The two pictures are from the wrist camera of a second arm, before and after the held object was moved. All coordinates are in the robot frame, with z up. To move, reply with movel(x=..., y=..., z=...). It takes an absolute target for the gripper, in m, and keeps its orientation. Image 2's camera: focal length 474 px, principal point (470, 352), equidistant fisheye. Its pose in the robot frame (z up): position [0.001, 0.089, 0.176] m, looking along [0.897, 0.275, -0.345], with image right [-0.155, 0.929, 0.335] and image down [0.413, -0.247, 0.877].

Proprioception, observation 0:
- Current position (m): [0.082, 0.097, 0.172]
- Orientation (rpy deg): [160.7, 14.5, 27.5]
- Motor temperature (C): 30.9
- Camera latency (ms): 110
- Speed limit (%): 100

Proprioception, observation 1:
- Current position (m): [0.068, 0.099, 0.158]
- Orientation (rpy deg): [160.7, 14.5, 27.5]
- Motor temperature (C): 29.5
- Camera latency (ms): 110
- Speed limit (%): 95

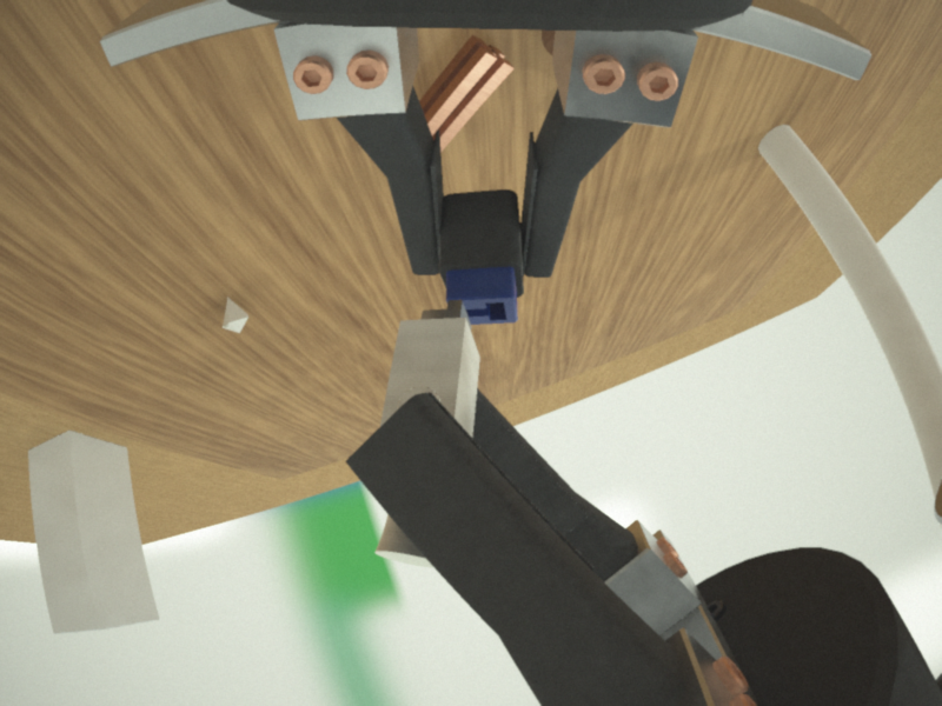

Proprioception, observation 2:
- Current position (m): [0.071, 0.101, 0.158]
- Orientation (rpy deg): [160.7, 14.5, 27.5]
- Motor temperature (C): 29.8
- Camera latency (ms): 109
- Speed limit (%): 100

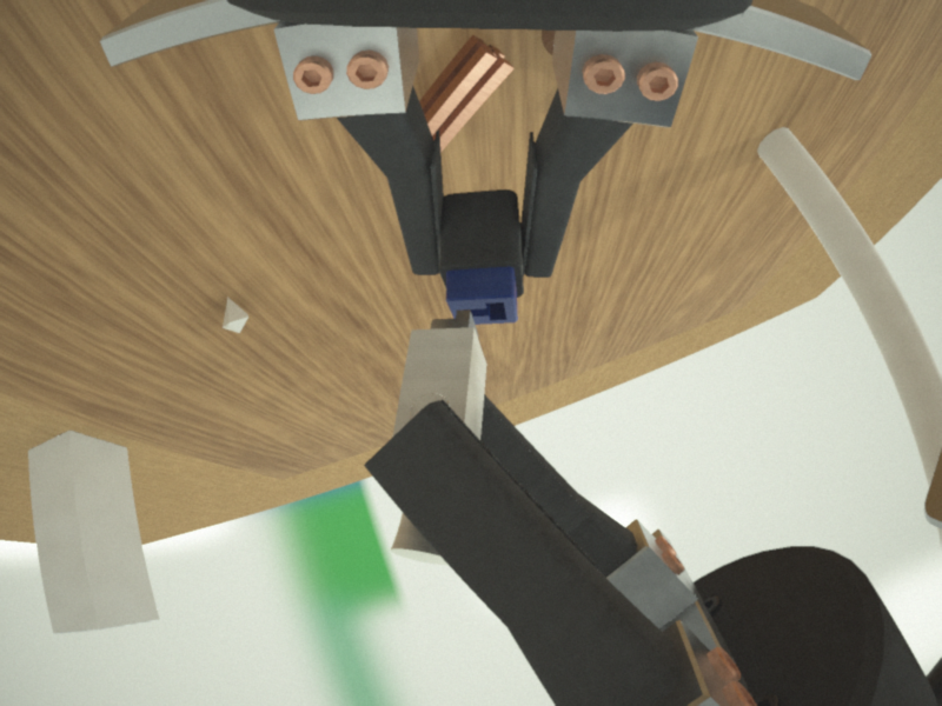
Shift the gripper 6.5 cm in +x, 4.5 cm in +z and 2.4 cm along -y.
movel(x=0.136, y=0.077, z=0.203)
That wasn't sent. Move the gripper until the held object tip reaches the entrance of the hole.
movel(x=0.077, y=0.109, z=0.155)
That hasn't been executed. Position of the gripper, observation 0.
[0.082, 0.097, 0.172]
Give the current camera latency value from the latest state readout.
109 ms
